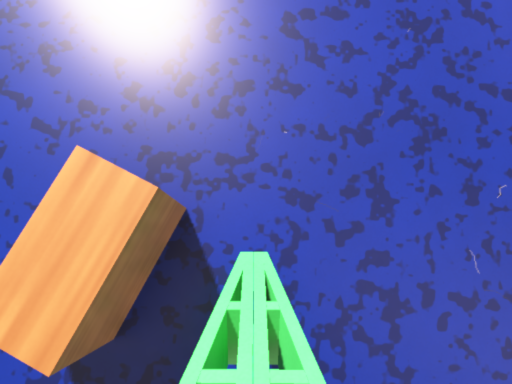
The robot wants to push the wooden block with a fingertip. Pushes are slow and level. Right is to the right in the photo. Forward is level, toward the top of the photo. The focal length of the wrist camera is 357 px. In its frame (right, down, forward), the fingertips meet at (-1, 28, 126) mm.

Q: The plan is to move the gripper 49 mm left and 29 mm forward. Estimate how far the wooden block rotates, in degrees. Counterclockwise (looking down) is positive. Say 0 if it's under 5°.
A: 22
